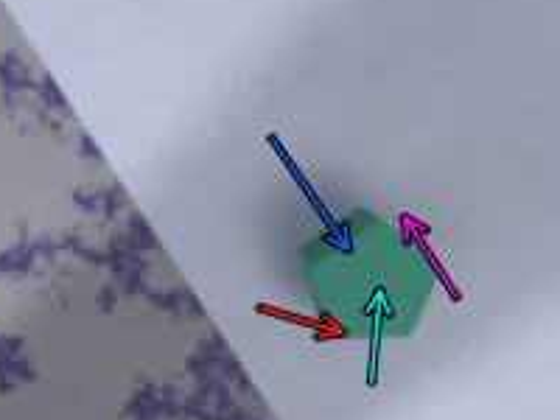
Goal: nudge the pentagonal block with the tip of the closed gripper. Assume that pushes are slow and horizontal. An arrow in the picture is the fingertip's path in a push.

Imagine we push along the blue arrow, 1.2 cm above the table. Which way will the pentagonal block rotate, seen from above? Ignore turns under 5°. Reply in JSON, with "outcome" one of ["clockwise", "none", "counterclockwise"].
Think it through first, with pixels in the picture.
The push goes from (271, 137) to (347, 249).
In the picture, it goes mostly down.
The center of mass is at (365, 276).
The push's line passes through the center of mass.
Pushing down, through the center of mass, slides it with almost no turn.
Answer: {"outcome": "none"}
